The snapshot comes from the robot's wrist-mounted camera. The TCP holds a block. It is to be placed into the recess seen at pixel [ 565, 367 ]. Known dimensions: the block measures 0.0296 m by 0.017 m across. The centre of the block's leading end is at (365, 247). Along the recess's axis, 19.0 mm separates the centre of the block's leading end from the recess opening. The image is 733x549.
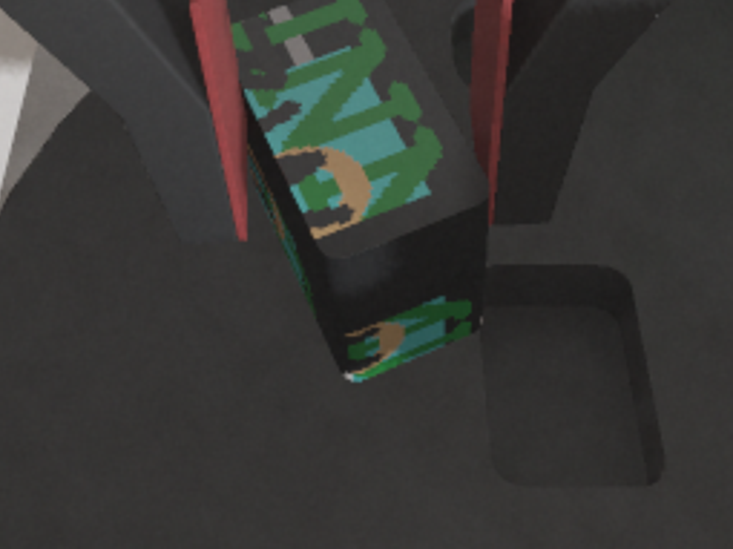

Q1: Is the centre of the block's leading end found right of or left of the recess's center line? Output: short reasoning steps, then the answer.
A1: Leading end at (365, 247), recess at (565, 367)
Gap along the axis ≈ 19.0 mm
Pushed straight in, it lands at (359, 347)
Its miss has a component of 206.5 px left
Scale that way ≈ 8.1 px/mm
Offset = 206.5 / 8.1 = 25.5 mm
So: Left
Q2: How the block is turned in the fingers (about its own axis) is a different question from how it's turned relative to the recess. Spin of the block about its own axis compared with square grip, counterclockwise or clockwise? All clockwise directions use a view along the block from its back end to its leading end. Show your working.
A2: Across its leading end, its midline runs from (295, 275) to (432, 220)
Square in the fingers, that would run from (290, 253) to (439, 242)
So it's rolled about 20° counterclockwise
So: Counterclockwise
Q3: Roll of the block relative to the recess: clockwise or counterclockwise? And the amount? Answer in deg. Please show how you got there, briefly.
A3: Across its leading end, its midline runs from (295, 275) to (432, 220)
Matched to the recess, that would run from (290, 250) to (439, 244)
So it's rolled about 23° counterclockwise
So: Counterclockwise, 23 degrees
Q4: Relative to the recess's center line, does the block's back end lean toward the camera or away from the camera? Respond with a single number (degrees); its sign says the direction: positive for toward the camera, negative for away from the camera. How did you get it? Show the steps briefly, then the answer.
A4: If it were straight, the block would be seen about 41° from end-on
It's seen about 29° from end-on
Its back end leans 41 - 29 = 12° toward the camera, so its leading end points away from the camera
So: +12
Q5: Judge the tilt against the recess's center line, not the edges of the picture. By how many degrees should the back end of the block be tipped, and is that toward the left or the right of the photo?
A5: 3°, toward the right.
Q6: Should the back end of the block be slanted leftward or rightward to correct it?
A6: It should be slanted rightward.
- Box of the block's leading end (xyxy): [249, 124, 489, 387]
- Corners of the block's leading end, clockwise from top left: (249, 175), (381, 124), (489, 326), (346, 387)
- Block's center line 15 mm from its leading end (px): (357, 177)
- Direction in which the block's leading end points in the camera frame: [0.04, 0.53, 0.84]
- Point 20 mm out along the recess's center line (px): (591, 264)
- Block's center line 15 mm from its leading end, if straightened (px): (369, 155)
